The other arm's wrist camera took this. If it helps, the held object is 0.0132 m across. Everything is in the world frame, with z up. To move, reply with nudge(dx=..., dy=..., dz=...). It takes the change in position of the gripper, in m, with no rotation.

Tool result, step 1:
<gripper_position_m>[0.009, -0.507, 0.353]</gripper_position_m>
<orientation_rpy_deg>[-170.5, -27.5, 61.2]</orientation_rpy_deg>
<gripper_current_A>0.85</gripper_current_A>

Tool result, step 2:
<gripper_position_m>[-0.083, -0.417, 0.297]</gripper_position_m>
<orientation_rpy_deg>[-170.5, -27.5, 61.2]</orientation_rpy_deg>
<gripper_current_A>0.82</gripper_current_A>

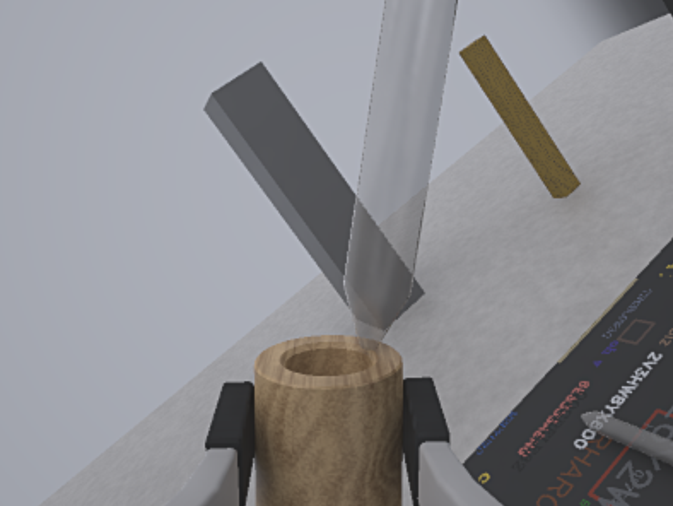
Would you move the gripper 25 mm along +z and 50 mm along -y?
nudge(dx=0.000, dy=-0.050, dz=0.025)
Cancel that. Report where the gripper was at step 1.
[0.009, -0.507, 0.353]
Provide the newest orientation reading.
[-170.5, -27.5, 61.2]
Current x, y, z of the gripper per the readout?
[-0.083, -0.417, 0.297]
